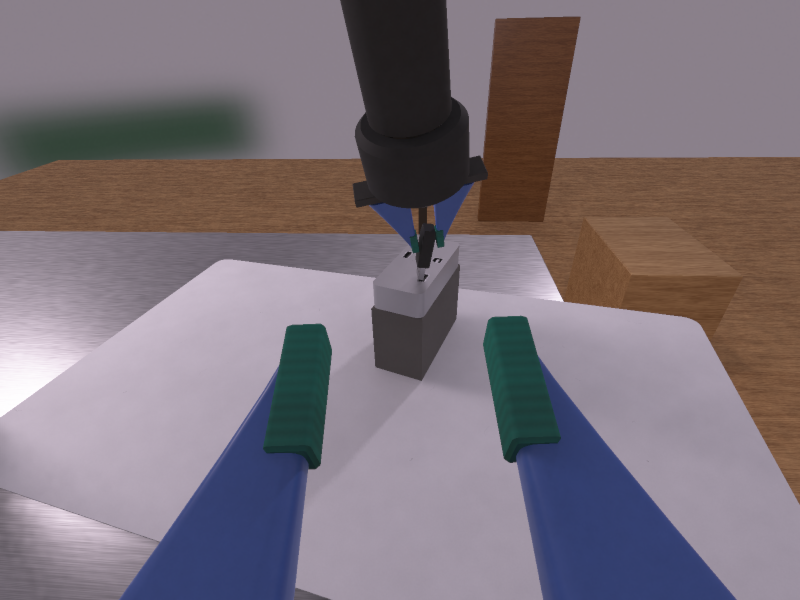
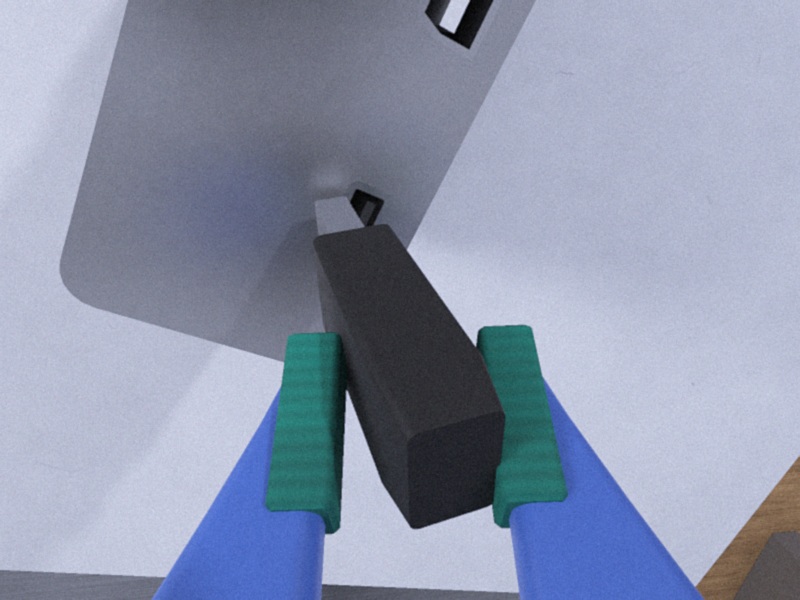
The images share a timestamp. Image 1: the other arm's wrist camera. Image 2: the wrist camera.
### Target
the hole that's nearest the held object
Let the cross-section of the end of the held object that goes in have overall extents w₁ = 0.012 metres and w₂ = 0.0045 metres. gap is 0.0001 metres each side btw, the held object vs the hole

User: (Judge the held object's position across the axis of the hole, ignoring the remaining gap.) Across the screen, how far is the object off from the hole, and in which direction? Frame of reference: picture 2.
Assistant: 2.9 mm to the left
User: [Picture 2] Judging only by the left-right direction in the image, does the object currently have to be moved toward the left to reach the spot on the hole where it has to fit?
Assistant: No
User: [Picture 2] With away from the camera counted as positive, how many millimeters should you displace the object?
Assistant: 0.7 mm
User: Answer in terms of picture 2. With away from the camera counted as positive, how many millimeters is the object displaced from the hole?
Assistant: -0.7 mm
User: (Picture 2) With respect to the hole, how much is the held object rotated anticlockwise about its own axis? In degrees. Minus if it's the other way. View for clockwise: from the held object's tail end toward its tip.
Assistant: 30
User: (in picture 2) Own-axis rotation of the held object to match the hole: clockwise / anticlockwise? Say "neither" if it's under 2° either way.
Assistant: Clockwise
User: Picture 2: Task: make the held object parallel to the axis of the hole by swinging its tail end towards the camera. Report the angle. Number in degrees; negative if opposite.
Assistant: 7
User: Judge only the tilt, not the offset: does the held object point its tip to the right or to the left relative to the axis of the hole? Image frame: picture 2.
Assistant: Left
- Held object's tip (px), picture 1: (419, 275)
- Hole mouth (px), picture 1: (423, 277)
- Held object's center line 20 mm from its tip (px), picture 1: (423, 254)
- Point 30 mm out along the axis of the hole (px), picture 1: (423, 244)
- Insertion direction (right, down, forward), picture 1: [0.02, 0.84, 0.55]
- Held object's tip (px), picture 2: (334, 236)
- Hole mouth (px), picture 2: (353, 230)
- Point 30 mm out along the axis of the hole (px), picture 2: (385, 337)
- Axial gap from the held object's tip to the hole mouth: 2.1 mm
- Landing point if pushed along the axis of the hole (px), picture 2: (333, 231)
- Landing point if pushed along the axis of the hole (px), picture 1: (419, 277)
